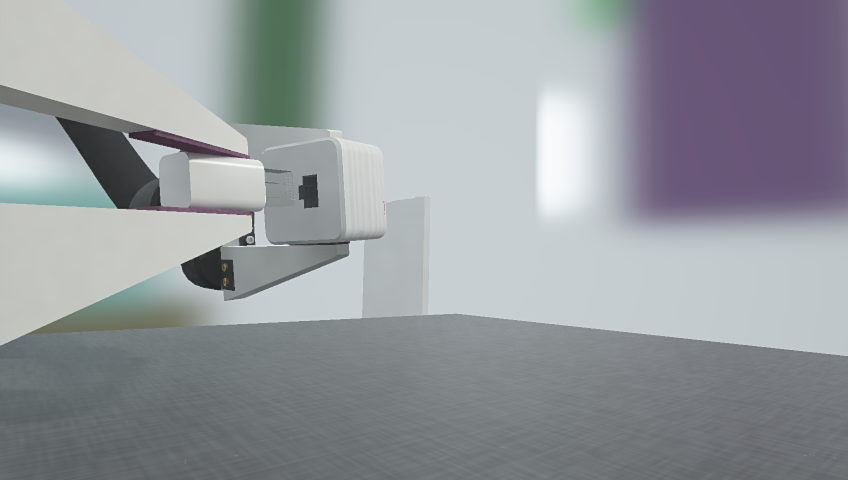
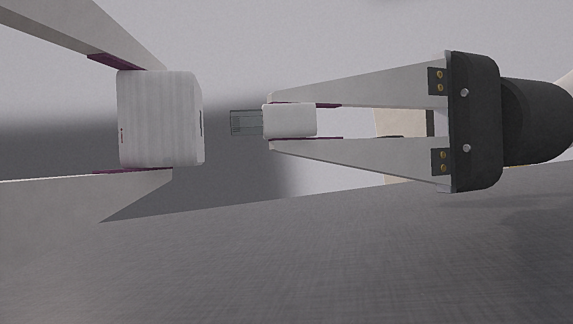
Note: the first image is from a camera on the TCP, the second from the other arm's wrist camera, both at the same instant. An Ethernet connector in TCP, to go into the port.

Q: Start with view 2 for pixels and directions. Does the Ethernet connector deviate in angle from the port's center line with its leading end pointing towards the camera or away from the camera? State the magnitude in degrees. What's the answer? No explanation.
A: Away, 4°

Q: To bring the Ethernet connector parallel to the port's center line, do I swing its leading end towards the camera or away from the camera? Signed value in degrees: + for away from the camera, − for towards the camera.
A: -4

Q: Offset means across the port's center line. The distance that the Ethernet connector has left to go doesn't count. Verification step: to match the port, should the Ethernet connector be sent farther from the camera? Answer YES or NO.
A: NO

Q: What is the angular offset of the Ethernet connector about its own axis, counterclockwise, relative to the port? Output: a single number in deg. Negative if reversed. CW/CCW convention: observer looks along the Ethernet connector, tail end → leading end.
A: 0
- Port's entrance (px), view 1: [310, 191]
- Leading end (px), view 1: [287, 189]
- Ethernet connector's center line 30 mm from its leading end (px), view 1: [206, 184]
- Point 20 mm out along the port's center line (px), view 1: [269, 189]
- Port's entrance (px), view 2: [201, 123]
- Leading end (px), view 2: [230, 123]
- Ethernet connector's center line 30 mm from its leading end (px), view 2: [294, 120]
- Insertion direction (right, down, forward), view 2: [-0.99, 0.04, -0.16]
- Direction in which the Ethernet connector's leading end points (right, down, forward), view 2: [-0.99, 0.05, -0.09]
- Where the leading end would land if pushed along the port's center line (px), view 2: [201, 124]
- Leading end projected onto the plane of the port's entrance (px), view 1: [314, 191]
